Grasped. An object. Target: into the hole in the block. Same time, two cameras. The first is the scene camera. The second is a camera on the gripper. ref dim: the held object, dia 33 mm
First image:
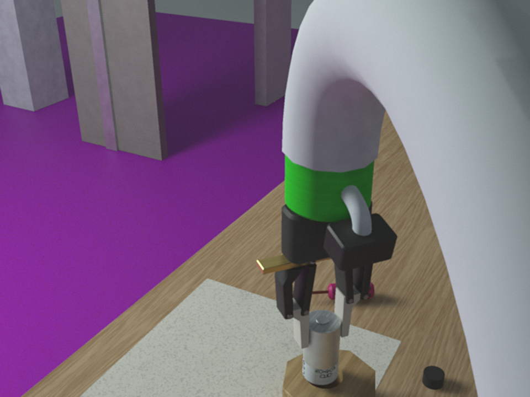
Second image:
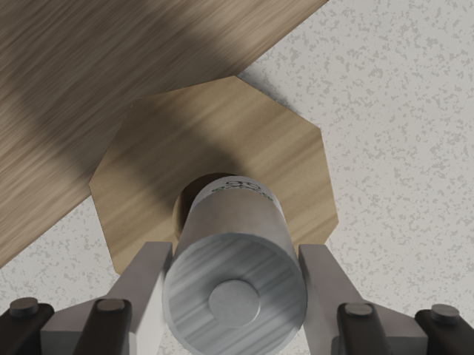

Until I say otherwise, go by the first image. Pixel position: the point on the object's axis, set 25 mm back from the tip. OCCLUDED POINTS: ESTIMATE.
[321, 351]
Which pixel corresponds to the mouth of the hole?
[324, 375]
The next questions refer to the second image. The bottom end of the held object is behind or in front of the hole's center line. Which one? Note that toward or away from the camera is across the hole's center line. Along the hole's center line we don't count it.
In front
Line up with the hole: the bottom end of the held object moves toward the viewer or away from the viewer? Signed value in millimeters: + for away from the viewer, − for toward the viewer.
2.1
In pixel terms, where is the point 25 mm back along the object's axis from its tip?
[235, 246]
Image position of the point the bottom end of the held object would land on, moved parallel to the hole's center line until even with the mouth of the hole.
[236, 216]
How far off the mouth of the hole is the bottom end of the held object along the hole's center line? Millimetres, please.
6.7 mm
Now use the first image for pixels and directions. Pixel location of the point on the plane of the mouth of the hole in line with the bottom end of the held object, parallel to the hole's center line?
[319, 377]
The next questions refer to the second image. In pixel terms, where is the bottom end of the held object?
[236, 221]
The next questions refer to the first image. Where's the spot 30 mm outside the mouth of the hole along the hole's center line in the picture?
[325, 350]
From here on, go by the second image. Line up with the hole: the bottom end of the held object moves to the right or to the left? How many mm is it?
Left, 5.3 mm
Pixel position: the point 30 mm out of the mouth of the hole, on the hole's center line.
[217, 249]
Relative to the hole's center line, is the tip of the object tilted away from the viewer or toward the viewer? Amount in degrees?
0 degrees
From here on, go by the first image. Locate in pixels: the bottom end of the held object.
[320, 372]
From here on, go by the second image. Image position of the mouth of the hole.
[221, 220]
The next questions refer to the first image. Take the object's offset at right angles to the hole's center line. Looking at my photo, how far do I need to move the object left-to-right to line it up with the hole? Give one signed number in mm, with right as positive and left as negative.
+3.9 mm
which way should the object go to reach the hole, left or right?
right
